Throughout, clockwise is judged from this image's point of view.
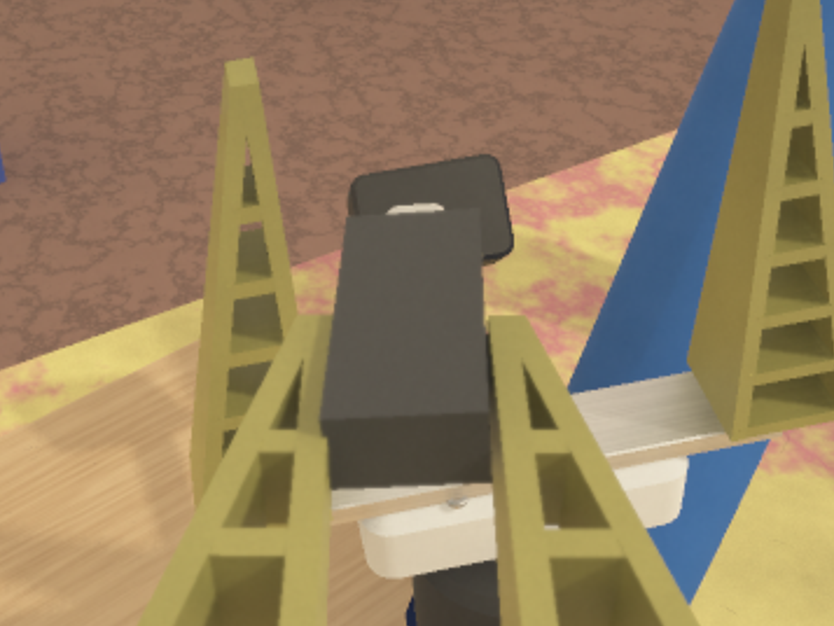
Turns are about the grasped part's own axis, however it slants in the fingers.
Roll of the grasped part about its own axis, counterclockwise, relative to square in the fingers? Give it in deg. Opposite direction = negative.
6
